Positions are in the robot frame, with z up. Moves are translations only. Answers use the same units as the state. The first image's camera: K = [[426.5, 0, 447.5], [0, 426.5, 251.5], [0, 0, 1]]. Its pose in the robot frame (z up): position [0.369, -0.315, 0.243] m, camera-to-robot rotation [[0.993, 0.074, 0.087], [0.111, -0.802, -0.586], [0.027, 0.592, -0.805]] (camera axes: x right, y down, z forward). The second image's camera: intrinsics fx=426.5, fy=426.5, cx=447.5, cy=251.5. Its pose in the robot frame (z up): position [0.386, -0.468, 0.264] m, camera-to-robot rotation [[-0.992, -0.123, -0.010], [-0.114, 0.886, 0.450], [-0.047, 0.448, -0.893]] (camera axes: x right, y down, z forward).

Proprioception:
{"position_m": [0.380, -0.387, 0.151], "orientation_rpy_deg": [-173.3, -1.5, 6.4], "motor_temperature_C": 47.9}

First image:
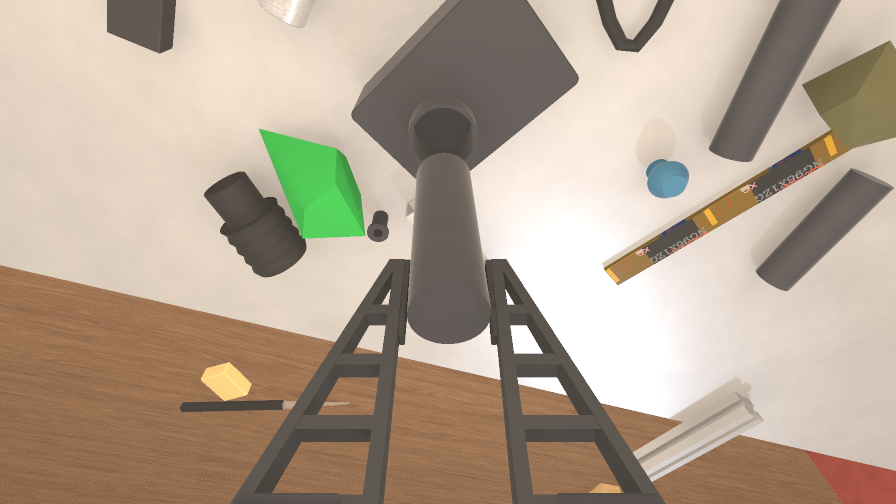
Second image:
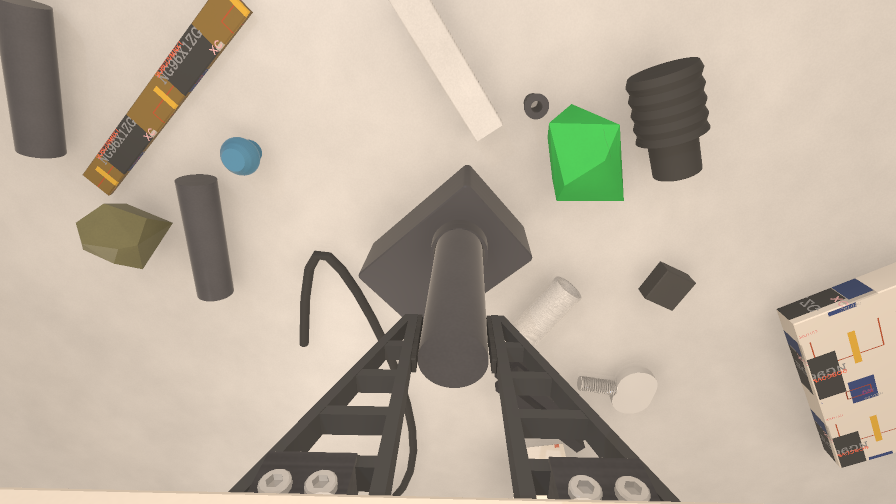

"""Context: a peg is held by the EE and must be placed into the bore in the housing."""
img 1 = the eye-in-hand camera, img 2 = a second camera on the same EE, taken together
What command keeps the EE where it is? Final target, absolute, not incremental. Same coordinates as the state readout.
[0.380, -0.387, 0.151]

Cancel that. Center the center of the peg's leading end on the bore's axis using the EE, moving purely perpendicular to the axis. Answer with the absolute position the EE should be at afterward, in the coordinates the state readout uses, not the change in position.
[0.379, -0.378, 0.151]

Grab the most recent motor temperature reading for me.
47.9 C
